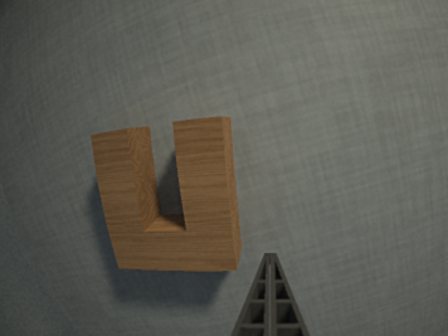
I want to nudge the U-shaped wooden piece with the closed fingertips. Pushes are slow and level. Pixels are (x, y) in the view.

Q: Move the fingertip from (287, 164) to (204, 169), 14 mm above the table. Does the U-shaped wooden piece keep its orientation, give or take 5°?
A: No.
